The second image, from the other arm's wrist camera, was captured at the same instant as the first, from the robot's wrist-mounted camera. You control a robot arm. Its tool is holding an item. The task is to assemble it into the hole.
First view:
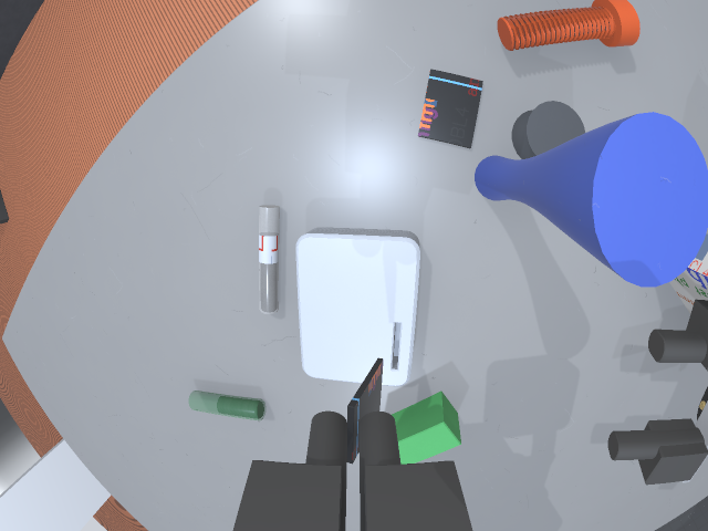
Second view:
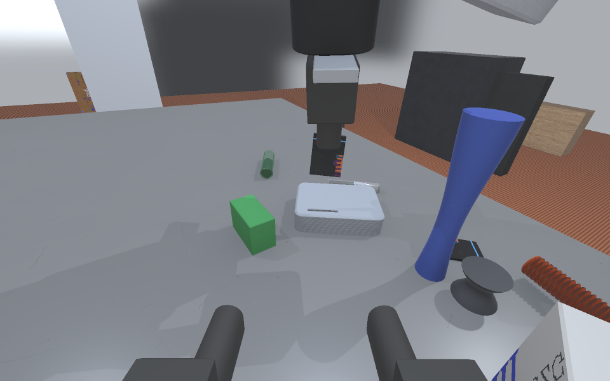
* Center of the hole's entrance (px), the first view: (396, 347)
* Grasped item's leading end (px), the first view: (379, 385)
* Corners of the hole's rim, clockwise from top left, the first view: (394, 323), (400, 323), (397, 370), (391, 369)
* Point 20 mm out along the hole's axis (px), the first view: (393, 371)
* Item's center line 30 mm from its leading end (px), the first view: (352, 433)
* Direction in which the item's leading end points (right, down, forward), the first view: [0.34, -0.20, 0.92]
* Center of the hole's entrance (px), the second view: (322, 210)
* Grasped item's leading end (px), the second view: (324, 175)
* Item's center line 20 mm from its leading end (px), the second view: (328, 150)
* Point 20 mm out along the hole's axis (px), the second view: (324, 189)
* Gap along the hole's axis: 29.8 mm
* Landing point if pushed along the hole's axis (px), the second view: (322, 206)
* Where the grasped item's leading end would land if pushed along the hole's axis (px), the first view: (386, 347)

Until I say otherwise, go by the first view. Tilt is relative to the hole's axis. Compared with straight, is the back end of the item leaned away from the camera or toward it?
Toward the camera

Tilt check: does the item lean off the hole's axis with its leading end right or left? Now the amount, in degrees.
Right, 10°

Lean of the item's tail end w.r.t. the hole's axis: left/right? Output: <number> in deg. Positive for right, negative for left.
-10

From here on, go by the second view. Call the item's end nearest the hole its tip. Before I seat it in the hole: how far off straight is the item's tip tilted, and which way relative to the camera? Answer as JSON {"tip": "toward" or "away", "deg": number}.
{"tip": "toward", "deg": 10}

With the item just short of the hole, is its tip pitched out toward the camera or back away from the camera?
Out toward the camera
